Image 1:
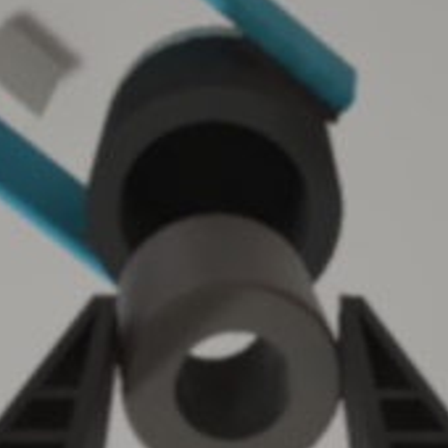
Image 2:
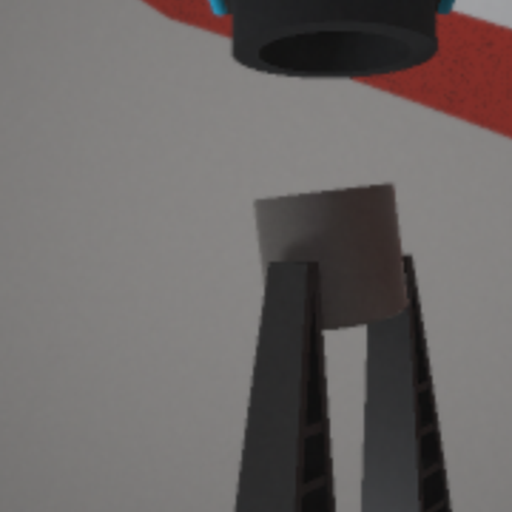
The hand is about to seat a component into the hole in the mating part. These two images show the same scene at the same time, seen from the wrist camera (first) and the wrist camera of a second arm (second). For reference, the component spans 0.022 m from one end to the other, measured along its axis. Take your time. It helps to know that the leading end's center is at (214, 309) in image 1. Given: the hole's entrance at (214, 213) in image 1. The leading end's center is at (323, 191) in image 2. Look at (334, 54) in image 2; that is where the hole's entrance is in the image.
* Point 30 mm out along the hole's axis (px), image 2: (338, 226)
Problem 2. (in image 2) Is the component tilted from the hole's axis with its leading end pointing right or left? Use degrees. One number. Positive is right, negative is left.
-6
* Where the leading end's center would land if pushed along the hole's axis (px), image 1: (216, 235)
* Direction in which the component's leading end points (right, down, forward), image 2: [-0.12, -0.99, 0.00]
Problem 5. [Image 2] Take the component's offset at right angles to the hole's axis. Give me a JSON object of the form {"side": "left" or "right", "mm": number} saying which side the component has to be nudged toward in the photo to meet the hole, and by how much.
{"side": "right", "mm": 2.5}
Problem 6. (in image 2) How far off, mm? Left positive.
2.5 mm
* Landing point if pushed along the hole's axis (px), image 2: (320, 57)
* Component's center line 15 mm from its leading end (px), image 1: (227, 361)
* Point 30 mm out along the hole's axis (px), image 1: (211, 306)
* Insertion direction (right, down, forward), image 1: [-0.02, -0.45, 0.89]
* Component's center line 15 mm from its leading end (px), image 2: (333, 277)
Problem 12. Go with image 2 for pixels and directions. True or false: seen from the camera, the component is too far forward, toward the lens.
False
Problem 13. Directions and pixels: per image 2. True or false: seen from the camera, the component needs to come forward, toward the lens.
True
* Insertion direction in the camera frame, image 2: [-0.02, -1.00, 0.06]
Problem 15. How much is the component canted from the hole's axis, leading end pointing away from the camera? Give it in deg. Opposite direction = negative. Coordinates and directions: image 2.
-3
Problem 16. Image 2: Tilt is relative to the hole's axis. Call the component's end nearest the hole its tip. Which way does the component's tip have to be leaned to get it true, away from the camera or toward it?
Away
